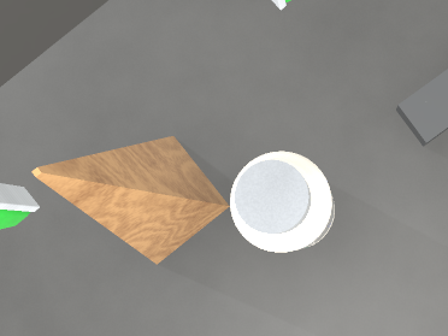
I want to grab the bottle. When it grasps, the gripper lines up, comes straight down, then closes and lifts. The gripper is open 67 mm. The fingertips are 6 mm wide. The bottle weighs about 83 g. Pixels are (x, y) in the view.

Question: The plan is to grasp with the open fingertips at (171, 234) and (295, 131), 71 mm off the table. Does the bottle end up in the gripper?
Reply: No.
